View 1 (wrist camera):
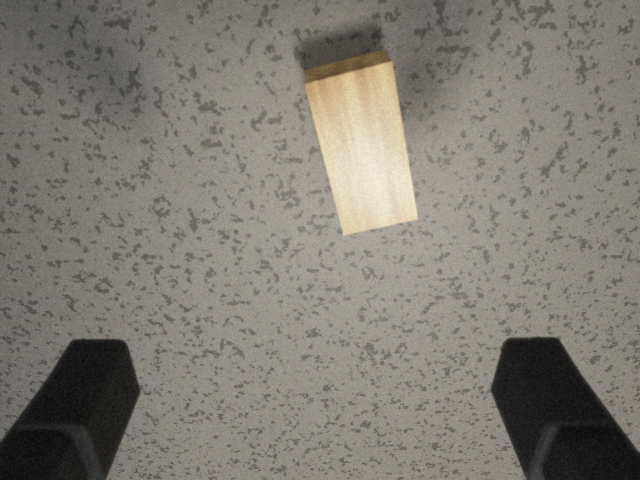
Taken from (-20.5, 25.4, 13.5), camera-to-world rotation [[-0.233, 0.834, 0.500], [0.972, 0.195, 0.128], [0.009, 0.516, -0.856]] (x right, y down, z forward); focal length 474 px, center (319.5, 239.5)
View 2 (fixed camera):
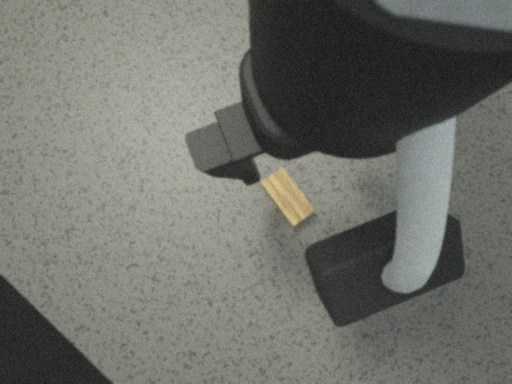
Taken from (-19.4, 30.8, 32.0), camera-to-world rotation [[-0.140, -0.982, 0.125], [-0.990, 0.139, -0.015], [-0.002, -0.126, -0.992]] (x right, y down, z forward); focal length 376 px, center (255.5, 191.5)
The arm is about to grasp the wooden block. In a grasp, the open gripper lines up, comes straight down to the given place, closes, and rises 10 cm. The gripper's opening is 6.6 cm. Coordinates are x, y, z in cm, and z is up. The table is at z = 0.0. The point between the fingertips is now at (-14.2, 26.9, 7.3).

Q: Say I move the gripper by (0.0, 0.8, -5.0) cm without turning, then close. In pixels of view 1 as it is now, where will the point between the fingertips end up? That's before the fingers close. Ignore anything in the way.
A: (344, 236)

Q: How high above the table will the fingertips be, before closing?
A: 2.2 cm

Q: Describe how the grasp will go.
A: The fingers miss it, and close on air.
